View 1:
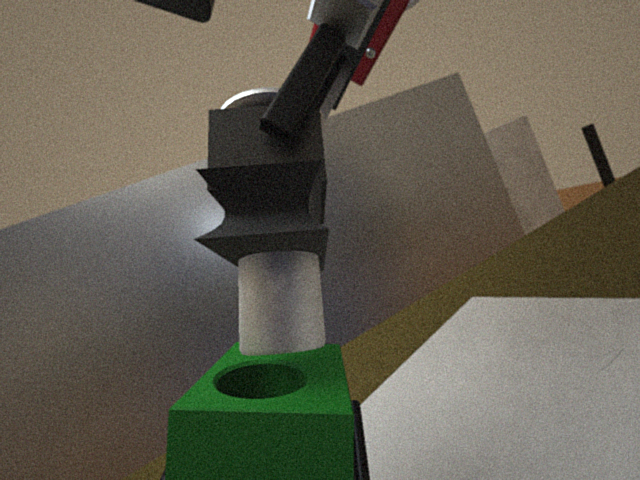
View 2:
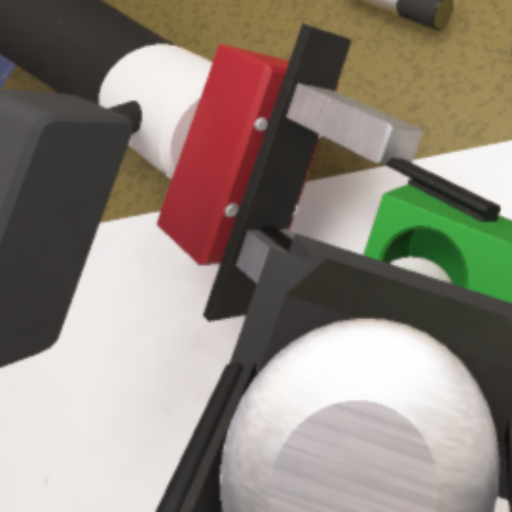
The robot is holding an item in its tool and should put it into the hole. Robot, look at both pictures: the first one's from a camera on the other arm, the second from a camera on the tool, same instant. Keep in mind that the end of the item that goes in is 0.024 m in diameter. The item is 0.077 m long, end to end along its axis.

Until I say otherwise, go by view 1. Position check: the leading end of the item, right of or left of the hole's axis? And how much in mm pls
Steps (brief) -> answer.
Tip at [283, 349], hole at [263, 376]
Gap along the axis ≈ 7.0 mm
Pushed straight in, it lands at [282, 374]
Its miss has a component of 19.8 px right
Scale that way ≈ 3.65 px/mm
Offset = 19.8 / 3.65 = 5.4 mm
=> right, 5.4 mm

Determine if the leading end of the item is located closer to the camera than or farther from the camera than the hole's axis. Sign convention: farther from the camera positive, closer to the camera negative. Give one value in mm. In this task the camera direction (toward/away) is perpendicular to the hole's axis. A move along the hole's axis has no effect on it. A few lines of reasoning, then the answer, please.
View 1: tip at [283, 349], hole at [263, 376]
View 2: tip at [411, 304], hole at [421, 275]
Let g be the gap along the axis, d the offset away from view 1's camera, and s the offset to the right in view 1
s ≈ 5.4 mm
In view 1 it looks 6.6 mm out along the axis: 0.93 g + 0.36 d - 0.01 s = 6.6
In view 2 it looks 3.6 mm across the axis (down is positive): 0.8 d + 0.6 s = 3.6
Solving: g = 7.0 mm, d = 0.4 mm
=> 0.4

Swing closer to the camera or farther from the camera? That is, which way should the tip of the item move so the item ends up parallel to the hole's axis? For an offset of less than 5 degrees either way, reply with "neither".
farther

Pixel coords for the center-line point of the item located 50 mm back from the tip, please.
[275, 186]

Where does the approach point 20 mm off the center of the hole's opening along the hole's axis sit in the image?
[265, 302]

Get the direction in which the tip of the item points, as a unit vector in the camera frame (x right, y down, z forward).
[0.08, 0.96, -0.27]

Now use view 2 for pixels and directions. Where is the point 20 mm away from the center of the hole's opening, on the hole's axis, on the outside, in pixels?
[396, 299]

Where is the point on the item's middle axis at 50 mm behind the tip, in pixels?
[384, 392]

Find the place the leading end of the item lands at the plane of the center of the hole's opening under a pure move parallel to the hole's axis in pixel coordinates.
[419, 296]
